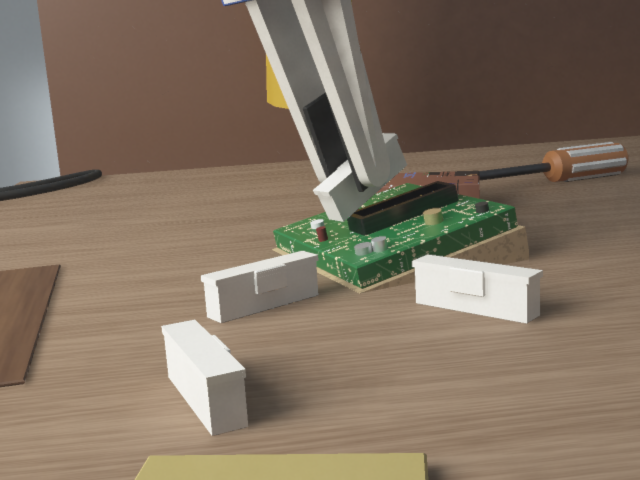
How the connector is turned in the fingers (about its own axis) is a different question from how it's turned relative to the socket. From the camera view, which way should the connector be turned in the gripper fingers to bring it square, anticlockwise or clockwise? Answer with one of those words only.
anticlockwise
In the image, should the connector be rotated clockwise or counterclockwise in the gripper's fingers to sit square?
counterclockwise
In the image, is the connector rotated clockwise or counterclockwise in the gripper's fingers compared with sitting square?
clockwise
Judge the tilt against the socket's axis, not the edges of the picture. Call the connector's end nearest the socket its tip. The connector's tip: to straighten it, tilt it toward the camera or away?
Toward, by 12°.
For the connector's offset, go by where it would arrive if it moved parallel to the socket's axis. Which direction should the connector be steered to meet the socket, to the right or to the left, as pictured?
It should be steered to the right.
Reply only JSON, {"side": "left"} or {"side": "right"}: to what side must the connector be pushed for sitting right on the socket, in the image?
{"side": "right"}
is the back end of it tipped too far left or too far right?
left
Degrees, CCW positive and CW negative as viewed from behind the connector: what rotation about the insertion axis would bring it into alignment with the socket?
-13°
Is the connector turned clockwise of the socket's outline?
No.
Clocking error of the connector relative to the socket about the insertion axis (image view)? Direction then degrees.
CCW 13 deg
